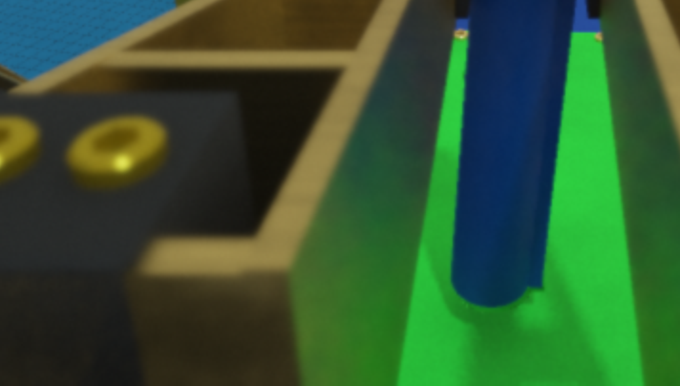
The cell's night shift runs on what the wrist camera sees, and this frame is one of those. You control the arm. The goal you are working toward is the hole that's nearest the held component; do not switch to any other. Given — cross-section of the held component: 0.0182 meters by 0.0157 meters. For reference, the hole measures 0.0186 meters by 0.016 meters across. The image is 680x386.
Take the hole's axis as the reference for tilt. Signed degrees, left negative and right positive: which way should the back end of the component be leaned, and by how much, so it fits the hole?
-4°
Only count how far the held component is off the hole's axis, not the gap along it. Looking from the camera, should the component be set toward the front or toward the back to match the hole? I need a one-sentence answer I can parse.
It should be set toward the back.
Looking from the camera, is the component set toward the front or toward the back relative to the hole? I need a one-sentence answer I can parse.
It is set toward the front.
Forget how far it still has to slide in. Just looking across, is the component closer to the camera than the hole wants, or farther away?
closer
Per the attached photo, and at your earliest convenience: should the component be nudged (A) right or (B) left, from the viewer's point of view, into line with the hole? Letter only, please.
A
